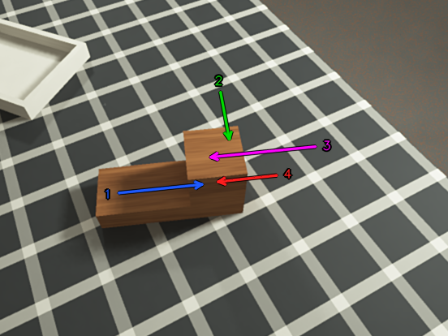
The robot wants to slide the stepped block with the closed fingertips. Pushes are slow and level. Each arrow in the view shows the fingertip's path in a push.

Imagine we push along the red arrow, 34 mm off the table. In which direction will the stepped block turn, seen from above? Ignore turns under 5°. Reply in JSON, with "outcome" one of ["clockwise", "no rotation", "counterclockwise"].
{"outcome": "clockwise"}
